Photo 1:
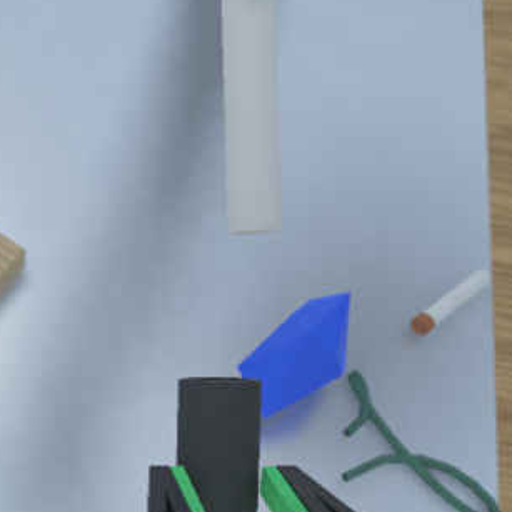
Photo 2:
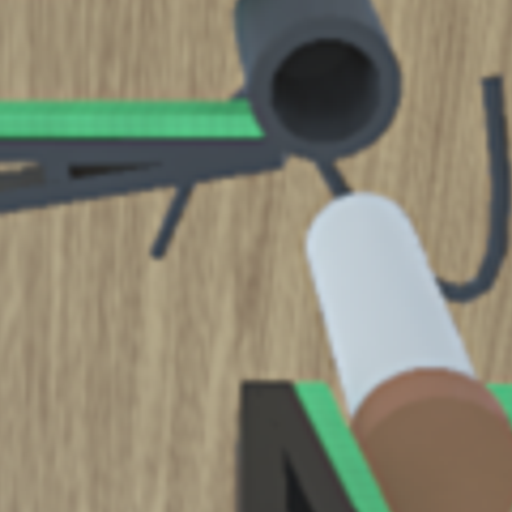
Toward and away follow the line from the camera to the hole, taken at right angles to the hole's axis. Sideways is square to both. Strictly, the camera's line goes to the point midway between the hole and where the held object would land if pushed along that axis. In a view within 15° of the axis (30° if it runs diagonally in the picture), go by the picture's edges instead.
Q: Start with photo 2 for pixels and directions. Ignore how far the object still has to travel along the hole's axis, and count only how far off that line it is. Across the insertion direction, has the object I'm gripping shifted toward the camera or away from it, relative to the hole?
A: It has shifted away from the camera.

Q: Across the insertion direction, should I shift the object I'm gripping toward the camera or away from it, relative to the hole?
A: I should shift it toward the camera.

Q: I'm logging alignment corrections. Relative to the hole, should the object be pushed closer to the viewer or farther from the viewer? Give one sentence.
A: It should be pushed closer to the viewer.

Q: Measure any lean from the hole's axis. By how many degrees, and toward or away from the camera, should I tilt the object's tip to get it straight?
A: 3 degrees, toward the camera.

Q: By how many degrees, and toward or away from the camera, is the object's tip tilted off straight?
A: 3 degrees, away from the camera.
